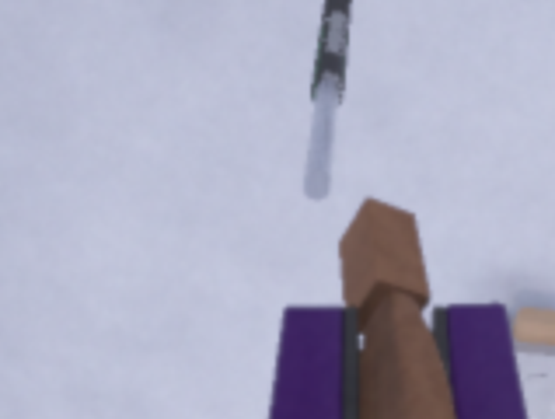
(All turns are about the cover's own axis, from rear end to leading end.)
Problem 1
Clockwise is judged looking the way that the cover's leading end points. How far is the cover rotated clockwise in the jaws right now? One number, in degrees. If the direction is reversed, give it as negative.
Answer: 27.8
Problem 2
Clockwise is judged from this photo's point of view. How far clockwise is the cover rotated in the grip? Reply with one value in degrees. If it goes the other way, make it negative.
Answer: 27.8
